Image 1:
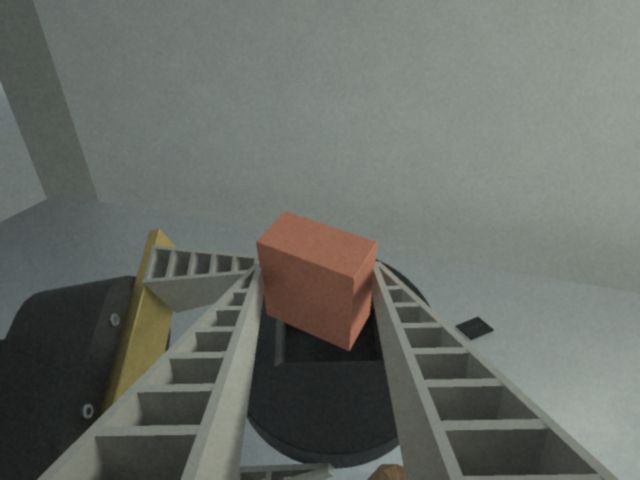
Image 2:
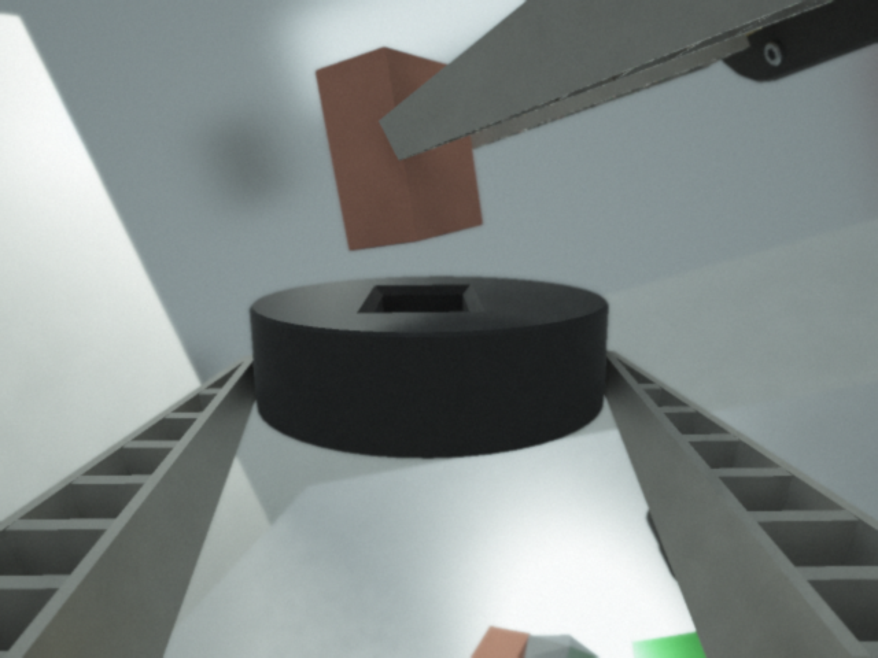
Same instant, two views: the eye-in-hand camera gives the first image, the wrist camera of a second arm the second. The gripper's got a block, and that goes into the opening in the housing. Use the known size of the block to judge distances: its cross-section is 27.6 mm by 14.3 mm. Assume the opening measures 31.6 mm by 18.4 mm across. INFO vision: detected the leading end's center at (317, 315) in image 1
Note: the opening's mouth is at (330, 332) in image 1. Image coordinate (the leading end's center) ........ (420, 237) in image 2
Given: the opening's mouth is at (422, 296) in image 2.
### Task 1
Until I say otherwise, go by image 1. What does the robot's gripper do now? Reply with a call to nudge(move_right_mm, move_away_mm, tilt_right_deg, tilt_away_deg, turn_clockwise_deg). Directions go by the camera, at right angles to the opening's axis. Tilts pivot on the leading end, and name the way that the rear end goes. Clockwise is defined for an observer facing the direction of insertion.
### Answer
nudge(3.7, 0.0, -1, -9, -29)
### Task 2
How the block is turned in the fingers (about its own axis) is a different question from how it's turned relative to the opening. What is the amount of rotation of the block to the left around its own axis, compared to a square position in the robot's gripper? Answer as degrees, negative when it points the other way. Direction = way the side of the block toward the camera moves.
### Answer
29
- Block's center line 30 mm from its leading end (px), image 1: (316, 244)
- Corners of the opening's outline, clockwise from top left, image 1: (282, 308), (375, 306), (381, 358), (280, 360)
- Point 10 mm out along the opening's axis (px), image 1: (330, 317)
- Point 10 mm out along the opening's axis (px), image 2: (421, 246)
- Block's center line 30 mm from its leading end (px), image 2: (393, 73)
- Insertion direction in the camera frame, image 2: [0.01, 0.98, 0.21]
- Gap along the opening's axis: 12.1 mm
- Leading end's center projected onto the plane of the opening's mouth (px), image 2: (421, 299)
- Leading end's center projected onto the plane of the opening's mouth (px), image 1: (318, 332)
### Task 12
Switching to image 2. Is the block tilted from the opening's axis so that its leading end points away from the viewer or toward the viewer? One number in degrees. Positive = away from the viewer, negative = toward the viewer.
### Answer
-1
